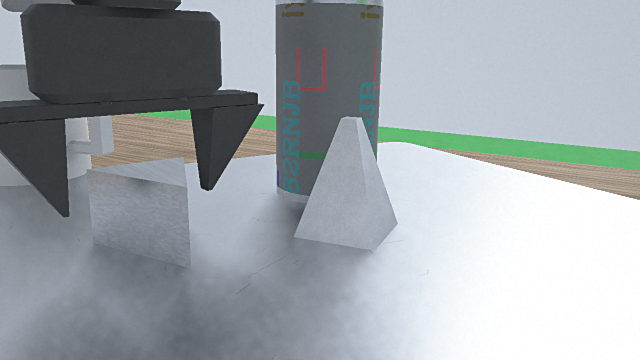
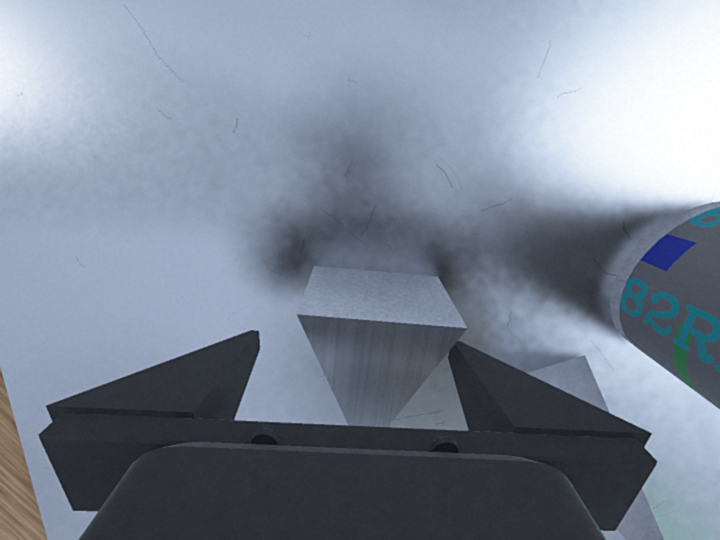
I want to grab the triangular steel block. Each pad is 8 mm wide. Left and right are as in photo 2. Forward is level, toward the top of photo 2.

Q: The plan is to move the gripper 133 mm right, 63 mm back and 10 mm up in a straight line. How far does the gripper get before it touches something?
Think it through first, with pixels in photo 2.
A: Path of the gripper's tip: (355, 344) to (693, 493)
Height above the table: 22 mm to 33 mm
After 27 mm, a finger hits the triangular steel block at (327, 380).
Answer: About 27 mm
